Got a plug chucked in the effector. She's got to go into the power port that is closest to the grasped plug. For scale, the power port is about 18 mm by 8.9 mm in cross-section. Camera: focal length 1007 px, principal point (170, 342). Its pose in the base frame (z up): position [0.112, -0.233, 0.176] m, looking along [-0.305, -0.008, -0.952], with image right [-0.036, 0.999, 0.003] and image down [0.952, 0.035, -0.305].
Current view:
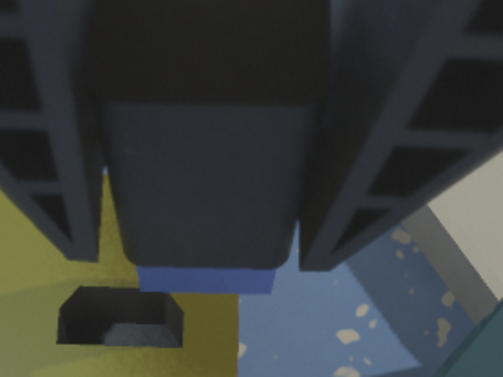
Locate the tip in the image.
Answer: (206, 264)
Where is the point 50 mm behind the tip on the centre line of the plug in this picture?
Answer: (209, 67)
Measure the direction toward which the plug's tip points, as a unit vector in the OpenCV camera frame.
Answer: [0.03, 0.27, 0.96]
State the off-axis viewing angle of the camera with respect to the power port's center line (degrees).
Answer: 19 degrees
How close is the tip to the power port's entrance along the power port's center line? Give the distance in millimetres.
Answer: 10.1 mm
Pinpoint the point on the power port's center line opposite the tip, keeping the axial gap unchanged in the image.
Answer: (117, 291)
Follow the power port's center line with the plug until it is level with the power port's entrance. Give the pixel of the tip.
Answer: (203, 290)
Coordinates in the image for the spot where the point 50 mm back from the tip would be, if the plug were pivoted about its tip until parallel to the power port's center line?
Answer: (227, 47)
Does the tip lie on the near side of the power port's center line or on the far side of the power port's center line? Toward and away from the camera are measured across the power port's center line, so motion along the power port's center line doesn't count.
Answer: far side
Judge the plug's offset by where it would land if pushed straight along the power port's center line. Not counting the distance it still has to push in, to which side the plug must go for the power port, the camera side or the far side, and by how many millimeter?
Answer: To the camera side, 3.8 mm.
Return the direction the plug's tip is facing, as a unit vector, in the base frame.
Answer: [-0.04, 0.03, -1.00]
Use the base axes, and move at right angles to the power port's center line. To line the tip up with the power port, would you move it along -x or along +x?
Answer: +x
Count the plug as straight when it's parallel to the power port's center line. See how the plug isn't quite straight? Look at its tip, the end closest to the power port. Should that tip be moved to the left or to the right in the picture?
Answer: Left
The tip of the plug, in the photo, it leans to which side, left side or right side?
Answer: right
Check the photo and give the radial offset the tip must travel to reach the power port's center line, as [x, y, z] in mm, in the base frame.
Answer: [4.3, -11.7, 0.0]
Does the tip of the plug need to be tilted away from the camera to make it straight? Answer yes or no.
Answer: no
